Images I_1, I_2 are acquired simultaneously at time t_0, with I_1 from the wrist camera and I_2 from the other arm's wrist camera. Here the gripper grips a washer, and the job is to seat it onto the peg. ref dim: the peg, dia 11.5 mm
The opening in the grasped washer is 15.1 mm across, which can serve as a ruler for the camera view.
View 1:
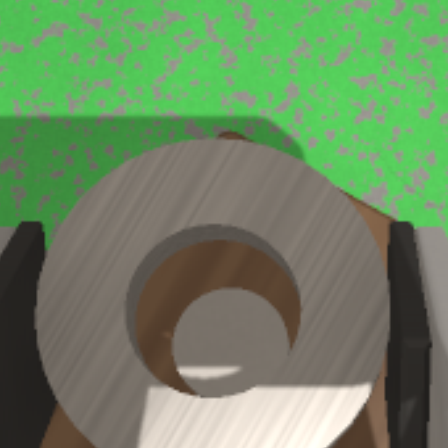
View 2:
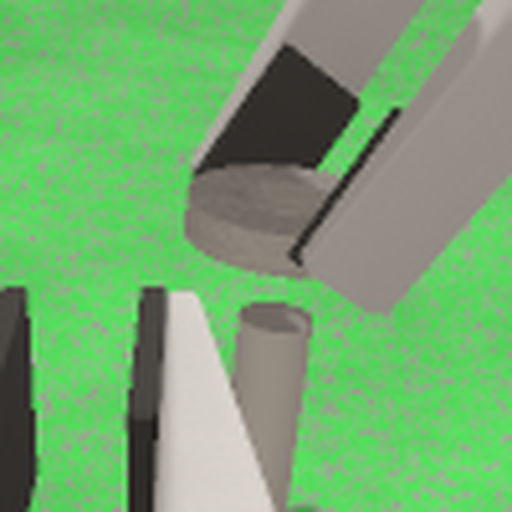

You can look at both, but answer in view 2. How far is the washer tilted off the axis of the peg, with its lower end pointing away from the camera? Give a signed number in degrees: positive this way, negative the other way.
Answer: 0
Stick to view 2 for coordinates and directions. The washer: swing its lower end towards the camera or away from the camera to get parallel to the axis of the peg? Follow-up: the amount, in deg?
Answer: 0°
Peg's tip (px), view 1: (230, 345)
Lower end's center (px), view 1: (218, 321)
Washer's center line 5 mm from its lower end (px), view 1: (214, 312)
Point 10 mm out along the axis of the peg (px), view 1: (222, 329)
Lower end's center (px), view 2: (284, 239)
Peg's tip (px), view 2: (276, 316)
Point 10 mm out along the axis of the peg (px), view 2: (283, 256)
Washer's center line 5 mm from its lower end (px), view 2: (288, 207)
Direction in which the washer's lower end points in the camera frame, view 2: [-0.09, 0.88, 0.47]
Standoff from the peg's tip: 12.8 mm
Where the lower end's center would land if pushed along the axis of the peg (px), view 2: (274, 317)
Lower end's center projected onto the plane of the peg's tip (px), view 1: (229, 342)
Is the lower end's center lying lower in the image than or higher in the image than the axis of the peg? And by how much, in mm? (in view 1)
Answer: Higher, 0.3 mm
